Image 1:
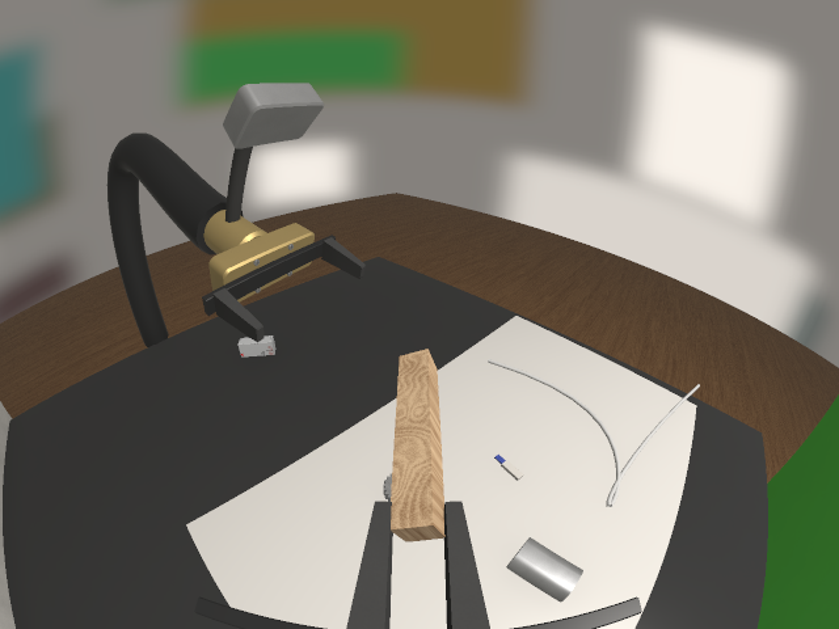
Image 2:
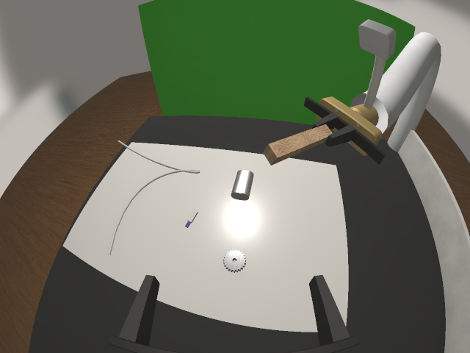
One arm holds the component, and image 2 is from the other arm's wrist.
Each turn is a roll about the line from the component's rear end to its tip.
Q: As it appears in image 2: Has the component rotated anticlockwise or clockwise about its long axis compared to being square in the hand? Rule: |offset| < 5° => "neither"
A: clockwise
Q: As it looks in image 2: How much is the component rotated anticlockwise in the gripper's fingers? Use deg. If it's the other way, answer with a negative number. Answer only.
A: -20
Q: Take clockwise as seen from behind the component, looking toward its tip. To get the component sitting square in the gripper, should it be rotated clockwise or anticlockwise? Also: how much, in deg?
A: clockwise, 20°
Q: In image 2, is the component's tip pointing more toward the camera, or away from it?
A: toward
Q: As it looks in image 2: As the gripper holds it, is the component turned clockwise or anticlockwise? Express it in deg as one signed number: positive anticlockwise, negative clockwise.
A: -20
